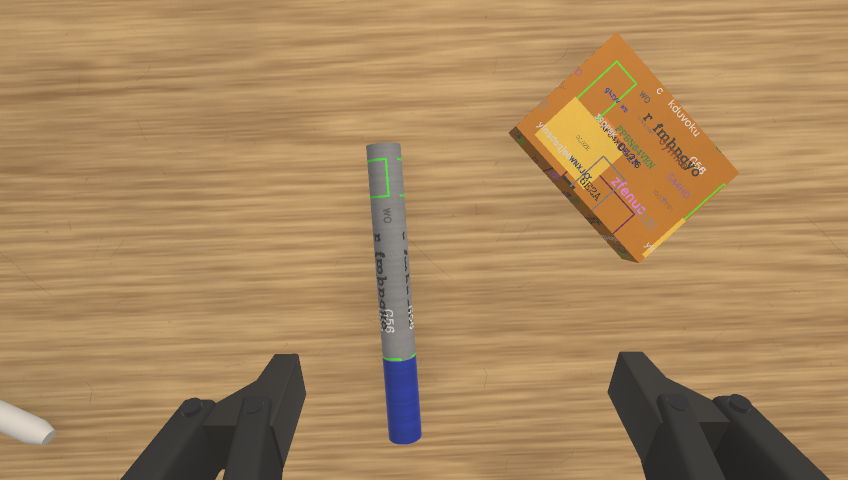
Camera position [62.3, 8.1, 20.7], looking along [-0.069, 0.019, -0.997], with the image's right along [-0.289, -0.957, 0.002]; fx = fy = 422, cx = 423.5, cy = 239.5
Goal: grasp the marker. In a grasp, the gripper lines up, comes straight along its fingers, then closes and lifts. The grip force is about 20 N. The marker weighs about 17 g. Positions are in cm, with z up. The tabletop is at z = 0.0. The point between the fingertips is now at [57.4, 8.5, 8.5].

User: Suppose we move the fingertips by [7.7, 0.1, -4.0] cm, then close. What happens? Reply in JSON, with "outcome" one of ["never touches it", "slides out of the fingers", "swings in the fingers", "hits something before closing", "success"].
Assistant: {"outcome": "never touches it"}
